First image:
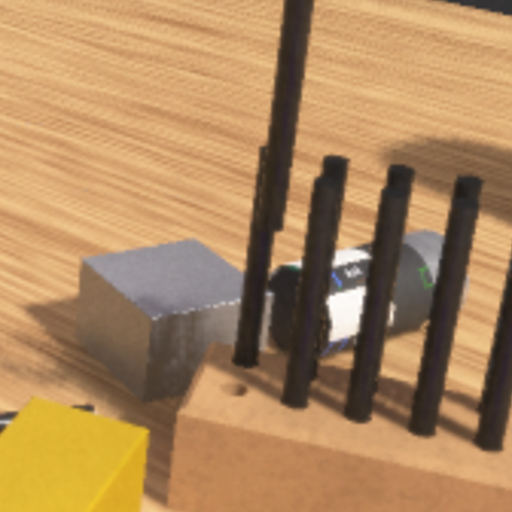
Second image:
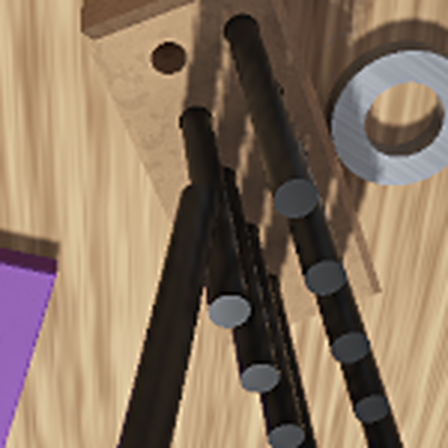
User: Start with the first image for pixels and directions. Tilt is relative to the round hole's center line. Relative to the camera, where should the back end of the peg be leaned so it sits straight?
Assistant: Away from the camera
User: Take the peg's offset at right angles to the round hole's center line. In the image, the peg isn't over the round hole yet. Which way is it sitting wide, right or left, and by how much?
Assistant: Right, 3.1 mm
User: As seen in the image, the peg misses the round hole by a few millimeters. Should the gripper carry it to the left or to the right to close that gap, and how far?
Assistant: To the left, 3.1 mm
